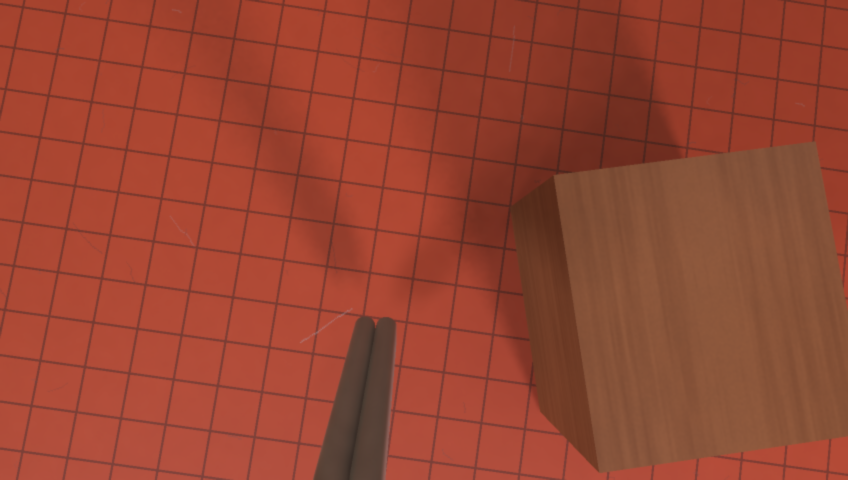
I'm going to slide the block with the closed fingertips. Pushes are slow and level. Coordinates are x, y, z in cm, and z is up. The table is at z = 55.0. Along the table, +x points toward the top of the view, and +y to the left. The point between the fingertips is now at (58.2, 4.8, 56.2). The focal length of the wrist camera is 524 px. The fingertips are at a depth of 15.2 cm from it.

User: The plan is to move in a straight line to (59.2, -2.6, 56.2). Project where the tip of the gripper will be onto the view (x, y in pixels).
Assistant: (627, 298)

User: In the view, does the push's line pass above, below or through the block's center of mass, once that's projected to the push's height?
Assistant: Through it

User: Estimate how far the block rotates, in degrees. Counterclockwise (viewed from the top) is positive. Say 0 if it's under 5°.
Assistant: 0

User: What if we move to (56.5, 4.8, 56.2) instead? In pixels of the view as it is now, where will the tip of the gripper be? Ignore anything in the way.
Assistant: (375, 392)

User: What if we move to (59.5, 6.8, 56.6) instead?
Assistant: (305, 290)
